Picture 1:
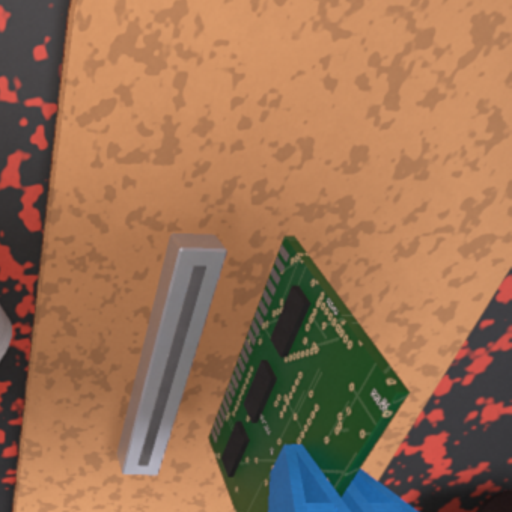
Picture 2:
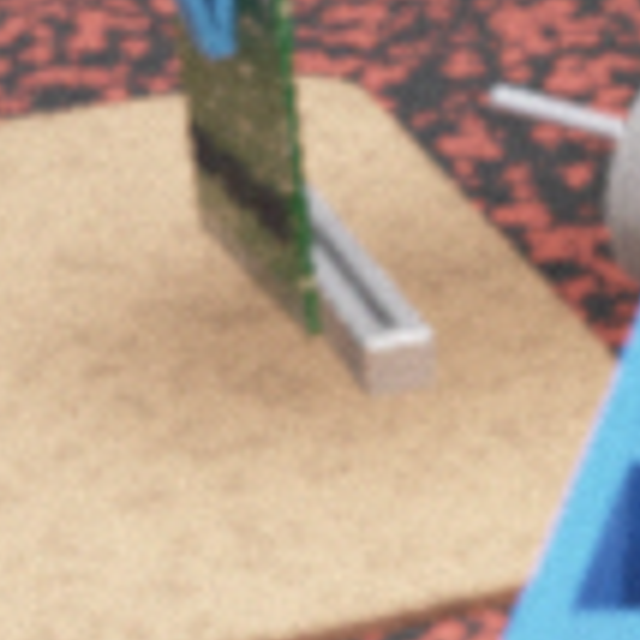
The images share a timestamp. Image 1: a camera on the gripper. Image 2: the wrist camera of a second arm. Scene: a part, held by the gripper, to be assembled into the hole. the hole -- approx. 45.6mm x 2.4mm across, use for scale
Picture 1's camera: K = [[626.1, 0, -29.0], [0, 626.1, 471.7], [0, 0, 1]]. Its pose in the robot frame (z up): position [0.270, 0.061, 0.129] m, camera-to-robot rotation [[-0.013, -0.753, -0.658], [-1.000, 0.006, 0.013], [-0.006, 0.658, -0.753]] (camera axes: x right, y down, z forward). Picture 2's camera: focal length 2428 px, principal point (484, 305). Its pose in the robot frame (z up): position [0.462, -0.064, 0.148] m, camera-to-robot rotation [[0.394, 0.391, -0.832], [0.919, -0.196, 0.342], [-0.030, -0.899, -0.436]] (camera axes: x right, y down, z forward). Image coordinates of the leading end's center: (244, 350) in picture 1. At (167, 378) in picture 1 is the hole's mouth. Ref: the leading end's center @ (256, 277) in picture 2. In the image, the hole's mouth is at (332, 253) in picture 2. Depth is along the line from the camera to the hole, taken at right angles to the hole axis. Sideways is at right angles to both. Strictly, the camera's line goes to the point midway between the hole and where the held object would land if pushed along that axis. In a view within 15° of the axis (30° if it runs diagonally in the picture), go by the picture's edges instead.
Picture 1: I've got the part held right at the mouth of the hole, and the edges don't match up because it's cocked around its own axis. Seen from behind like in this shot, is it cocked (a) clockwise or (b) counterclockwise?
b
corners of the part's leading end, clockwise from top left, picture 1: (283, 236), (293, 236), (215, 436), (208, 436)
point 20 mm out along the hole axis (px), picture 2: (323, 102)

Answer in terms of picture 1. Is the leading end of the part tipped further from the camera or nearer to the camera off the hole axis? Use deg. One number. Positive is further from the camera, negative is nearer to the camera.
-4.8

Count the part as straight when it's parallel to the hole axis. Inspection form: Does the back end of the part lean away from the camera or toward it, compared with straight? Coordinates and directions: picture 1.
The back end leans 4.8° away from the camera.
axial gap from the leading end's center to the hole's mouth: 2.4 mm
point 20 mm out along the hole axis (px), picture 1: (194, 440)
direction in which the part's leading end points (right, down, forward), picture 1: [0.00, -0.73, 0.68]
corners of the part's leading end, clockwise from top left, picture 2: (198, 228), (210, 226), (321, 334), (308, 337)
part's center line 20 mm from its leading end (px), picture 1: (280, 422)
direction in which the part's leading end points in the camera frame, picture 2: [0.07, 0.93, 0.35]
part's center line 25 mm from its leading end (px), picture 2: (234, 75)
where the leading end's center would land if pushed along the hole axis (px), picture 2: (257, 295)

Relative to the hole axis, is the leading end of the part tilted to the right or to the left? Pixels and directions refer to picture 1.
right
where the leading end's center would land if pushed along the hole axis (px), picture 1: (240, 343)
